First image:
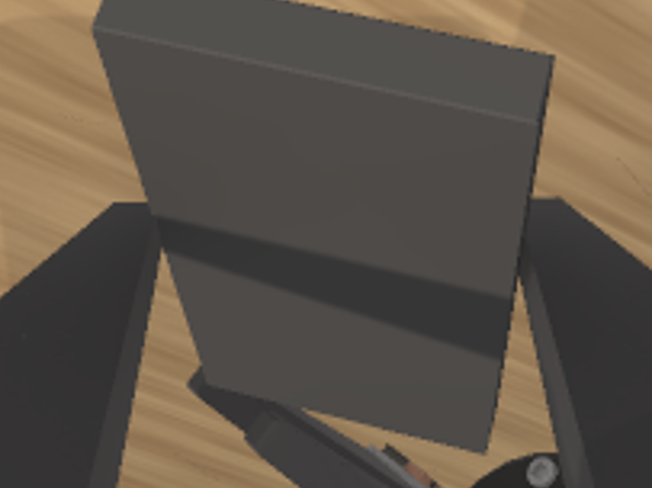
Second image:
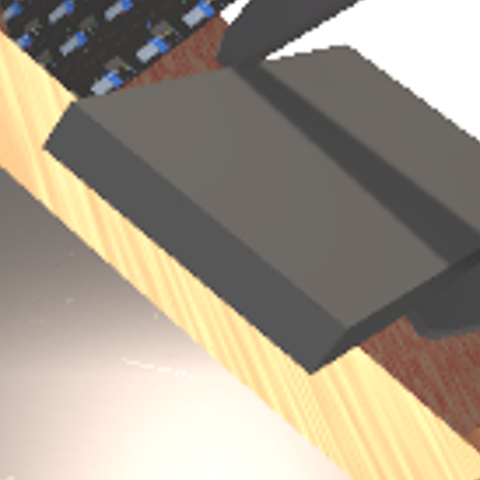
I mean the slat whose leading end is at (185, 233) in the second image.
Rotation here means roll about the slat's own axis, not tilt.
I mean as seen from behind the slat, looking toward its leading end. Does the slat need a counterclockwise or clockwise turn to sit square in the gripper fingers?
counterclockwise
